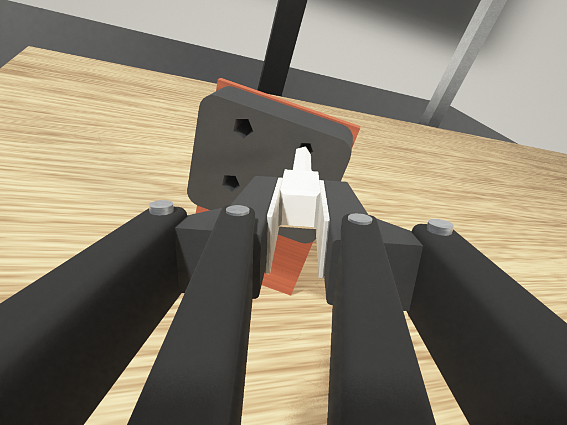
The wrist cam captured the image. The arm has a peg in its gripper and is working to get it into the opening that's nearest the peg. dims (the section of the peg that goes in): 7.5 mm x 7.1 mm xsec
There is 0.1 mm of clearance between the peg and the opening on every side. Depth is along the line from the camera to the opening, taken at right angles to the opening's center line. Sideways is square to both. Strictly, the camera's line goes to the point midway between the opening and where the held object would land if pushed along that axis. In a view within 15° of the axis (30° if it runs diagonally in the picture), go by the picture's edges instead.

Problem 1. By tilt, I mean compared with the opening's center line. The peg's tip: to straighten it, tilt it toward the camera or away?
Toward, by 11.6°.
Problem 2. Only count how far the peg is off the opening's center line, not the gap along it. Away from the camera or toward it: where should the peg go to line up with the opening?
Away from it
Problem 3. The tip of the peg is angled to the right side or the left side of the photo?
It is angled to the left side.
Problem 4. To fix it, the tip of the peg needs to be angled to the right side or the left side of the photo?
It needs to be angled to the right side.
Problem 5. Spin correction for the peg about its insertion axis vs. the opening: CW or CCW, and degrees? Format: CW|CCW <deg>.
CW 14.4
